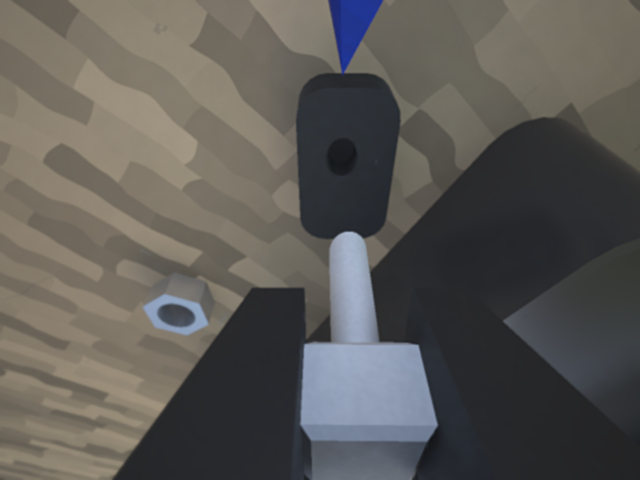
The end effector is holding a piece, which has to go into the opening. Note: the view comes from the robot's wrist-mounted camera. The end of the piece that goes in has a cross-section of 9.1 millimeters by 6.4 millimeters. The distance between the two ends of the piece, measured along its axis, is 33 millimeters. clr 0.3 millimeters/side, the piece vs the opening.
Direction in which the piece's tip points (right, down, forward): [0.01, -0.63, 0.78]
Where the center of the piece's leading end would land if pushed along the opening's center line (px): [340, 168]
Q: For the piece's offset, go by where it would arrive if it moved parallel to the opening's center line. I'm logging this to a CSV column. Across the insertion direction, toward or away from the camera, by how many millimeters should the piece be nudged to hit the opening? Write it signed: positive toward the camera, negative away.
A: 2.5
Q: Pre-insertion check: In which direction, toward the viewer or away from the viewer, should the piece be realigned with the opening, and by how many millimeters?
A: Toward the viewer, 2.5 mm
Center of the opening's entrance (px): [342, 158]
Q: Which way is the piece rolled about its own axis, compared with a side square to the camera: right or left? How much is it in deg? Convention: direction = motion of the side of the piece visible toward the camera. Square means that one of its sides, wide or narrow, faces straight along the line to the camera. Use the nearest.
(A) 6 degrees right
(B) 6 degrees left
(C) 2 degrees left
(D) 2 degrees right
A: A
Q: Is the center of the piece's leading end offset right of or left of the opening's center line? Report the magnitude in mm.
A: Left, 0.6 mm
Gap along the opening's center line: 29.2 mm
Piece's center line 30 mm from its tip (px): [361, 428]
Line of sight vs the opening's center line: 27 degrees
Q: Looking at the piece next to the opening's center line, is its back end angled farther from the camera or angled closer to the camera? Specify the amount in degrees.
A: Closer, 1 degree
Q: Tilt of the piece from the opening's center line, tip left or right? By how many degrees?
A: 0 degrees
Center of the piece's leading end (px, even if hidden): [347, 250]
